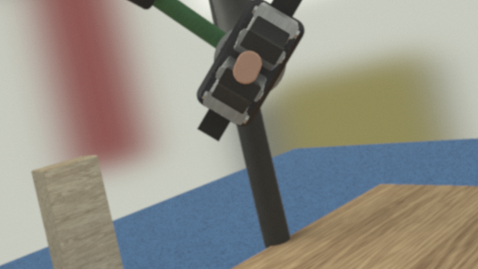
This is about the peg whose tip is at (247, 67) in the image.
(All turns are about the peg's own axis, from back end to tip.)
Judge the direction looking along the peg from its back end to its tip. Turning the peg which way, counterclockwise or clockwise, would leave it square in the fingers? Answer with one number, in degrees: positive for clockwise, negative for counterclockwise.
-7
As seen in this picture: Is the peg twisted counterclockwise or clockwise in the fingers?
counterclockwise
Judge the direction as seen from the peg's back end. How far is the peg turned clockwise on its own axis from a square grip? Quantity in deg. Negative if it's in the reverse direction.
+7
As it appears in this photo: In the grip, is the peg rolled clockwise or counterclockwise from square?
counterclockwise
